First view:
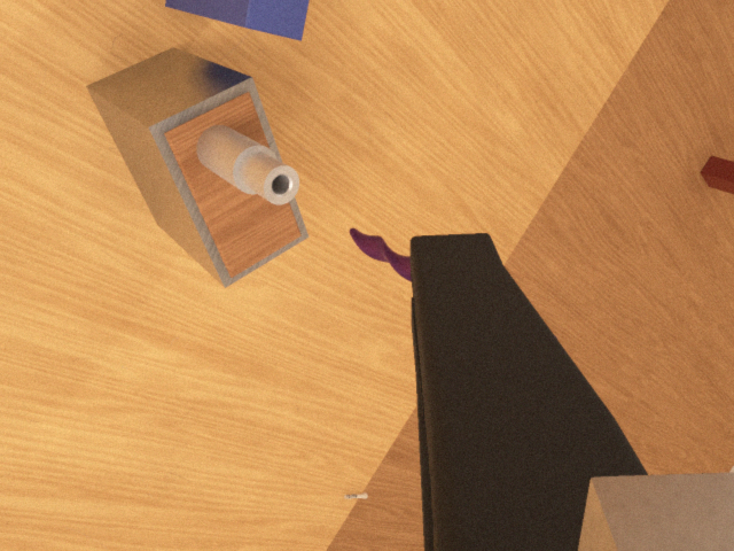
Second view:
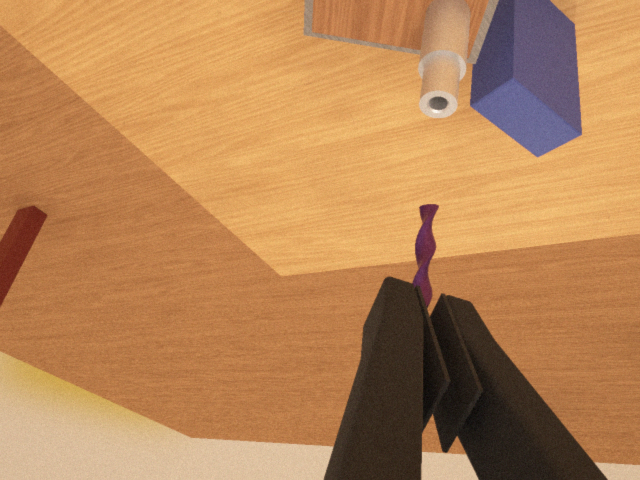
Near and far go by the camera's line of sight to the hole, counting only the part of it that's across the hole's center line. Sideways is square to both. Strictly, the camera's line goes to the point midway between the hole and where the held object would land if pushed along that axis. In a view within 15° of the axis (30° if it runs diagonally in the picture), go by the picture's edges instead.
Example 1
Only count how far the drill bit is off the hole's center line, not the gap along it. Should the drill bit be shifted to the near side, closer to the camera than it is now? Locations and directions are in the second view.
No
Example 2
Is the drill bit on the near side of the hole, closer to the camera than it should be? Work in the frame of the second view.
Yes
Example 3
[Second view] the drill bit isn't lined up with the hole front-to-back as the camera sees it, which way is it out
forward, toward the camera
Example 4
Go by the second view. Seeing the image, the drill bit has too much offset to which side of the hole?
The right
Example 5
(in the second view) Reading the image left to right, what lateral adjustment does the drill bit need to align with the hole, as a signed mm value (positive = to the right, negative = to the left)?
-0.6 mm
